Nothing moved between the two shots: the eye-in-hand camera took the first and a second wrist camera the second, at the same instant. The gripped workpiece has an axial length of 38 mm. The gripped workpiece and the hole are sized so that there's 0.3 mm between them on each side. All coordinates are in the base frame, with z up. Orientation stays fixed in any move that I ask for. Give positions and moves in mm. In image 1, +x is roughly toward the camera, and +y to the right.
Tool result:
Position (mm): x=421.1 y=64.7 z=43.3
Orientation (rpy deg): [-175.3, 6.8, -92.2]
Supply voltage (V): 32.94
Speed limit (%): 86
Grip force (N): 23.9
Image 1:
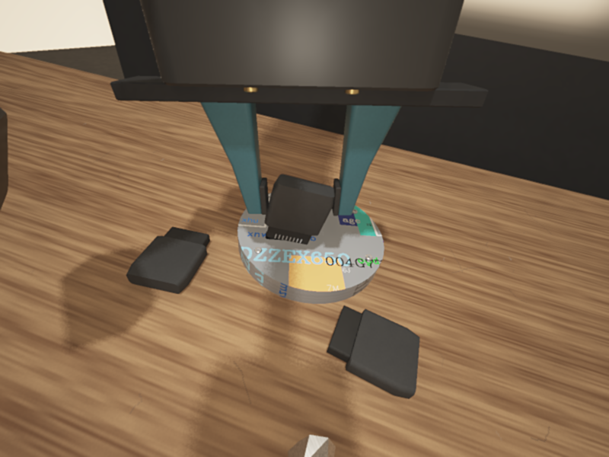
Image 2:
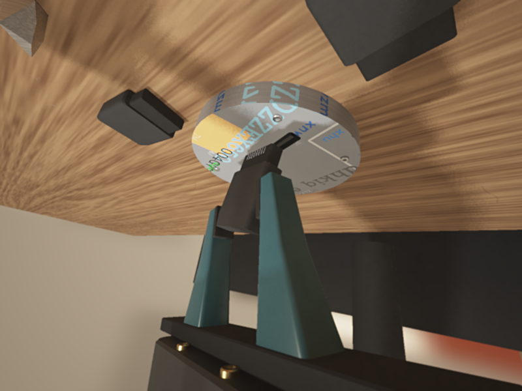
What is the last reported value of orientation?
[-175.3, 6.8, -92.2]
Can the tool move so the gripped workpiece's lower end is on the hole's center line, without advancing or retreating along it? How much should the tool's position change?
x=-9.0 y=-0.5 z=0.0
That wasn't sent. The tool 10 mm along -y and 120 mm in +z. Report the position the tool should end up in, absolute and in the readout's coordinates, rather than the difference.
x=421.1 y=54.7 z=163.3
